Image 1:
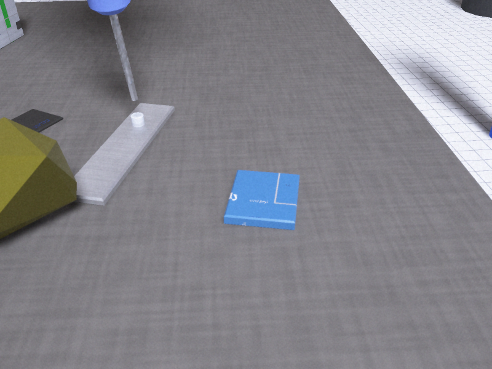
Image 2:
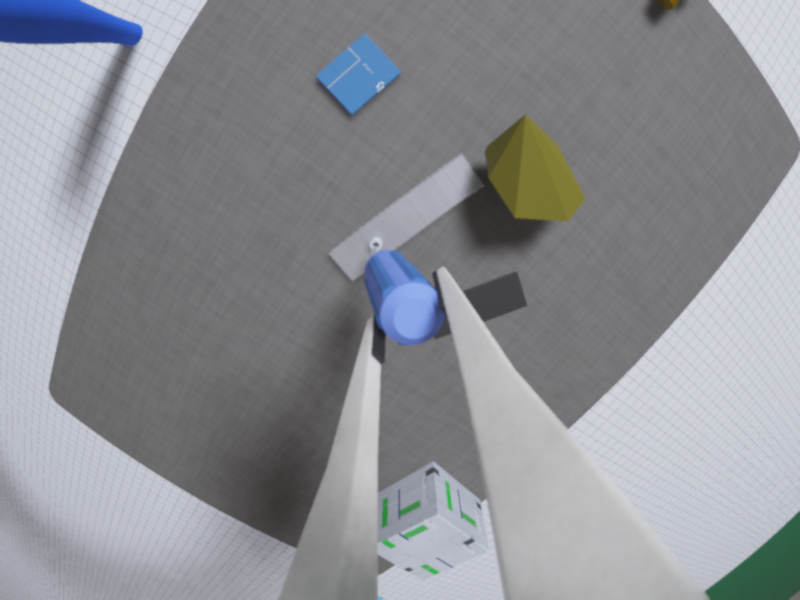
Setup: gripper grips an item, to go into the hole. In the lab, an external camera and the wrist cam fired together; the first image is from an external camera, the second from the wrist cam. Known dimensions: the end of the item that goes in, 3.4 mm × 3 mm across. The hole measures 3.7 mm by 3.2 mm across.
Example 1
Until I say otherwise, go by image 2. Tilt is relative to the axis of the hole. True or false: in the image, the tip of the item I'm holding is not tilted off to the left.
False
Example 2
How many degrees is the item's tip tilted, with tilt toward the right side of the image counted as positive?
-7°
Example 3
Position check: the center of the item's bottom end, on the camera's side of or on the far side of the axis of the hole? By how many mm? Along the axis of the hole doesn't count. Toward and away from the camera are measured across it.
0 mm
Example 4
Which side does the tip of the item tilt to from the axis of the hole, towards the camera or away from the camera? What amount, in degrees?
9 degrees away
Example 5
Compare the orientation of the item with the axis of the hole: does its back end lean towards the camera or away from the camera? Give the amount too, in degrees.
9 degrees towards
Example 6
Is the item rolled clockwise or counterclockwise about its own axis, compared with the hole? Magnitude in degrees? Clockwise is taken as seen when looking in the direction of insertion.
Can't tell exactly from this view: somewhere between 12 degrees clockwise and 24 degrees counterclockwise. A closer look or another angle would help.
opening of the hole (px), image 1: (136, 114)
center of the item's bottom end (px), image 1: (134, 99)
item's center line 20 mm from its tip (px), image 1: (125, 62)
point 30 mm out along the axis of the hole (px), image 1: (127, 55)
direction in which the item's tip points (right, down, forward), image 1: [0.04, 0.68, 0.73]
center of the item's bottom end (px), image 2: (374, 250)
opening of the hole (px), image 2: (375, 245)
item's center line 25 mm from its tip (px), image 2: (379, 260)
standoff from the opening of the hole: 8 mm
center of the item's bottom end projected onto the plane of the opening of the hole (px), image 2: (375, 246)
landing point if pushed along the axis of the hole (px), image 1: (137, 114)
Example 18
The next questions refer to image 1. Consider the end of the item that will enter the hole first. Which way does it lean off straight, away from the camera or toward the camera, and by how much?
Away from the camera, 11°
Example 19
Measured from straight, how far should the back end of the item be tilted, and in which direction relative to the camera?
11°, away from the camera
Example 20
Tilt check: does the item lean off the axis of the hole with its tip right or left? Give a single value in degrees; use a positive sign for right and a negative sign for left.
5
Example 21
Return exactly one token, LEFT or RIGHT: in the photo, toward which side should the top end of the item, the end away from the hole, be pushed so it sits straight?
RIGHT
